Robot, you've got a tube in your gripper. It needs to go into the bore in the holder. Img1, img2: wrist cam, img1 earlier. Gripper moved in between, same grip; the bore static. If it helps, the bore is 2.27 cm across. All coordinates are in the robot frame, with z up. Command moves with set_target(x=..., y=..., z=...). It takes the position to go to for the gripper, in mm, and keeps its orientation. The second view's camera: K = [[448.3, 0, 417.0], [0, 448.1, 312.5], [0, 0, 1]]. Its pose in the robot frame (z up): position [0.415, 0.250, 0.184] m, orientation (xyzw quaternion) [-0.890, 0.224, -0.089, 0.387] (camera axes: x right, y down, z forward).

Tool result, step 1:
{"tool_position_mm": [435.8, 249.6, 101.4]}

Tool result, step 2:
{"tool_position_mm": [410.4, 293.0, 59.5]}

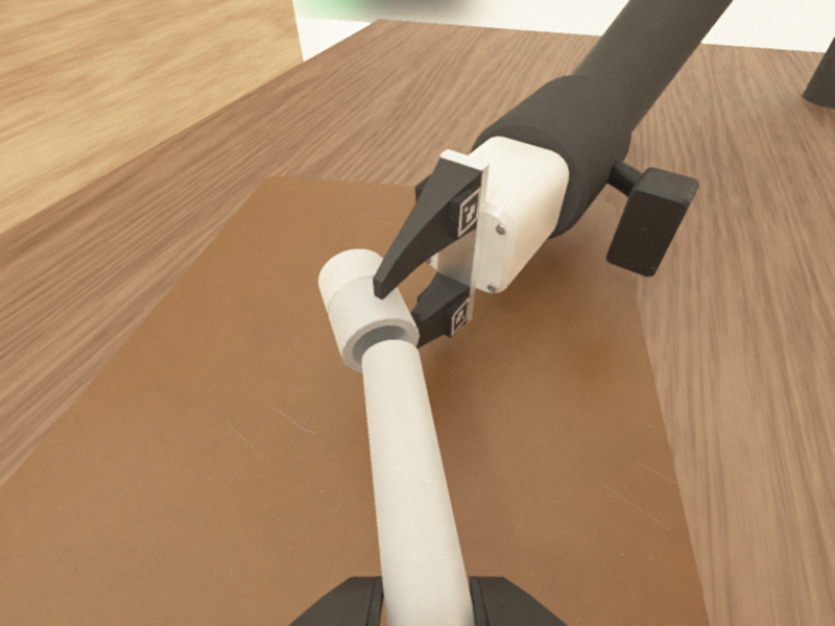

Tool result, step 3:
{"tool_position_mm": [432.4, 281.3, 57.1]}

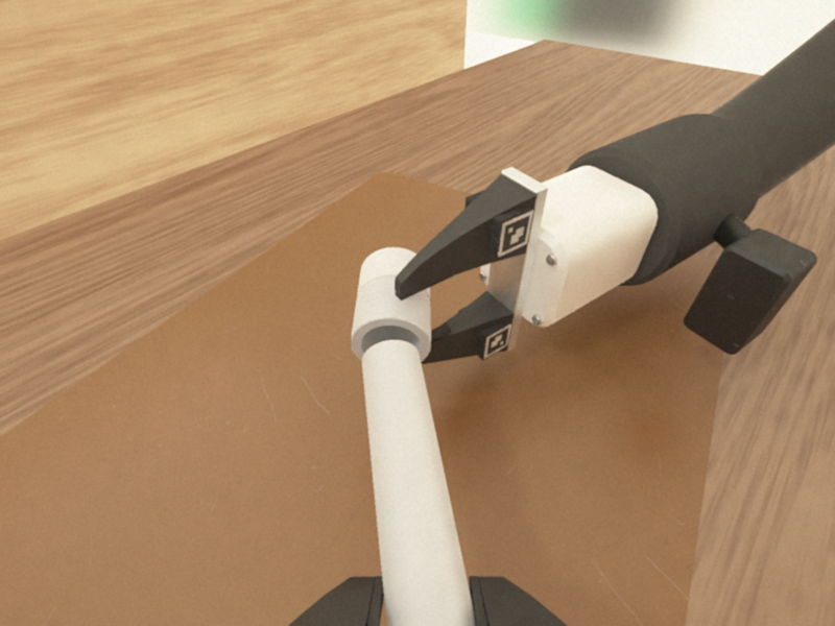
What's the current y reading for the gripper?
281.3 mm
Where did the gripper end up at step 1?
[435.8, 249.6, 101.4]
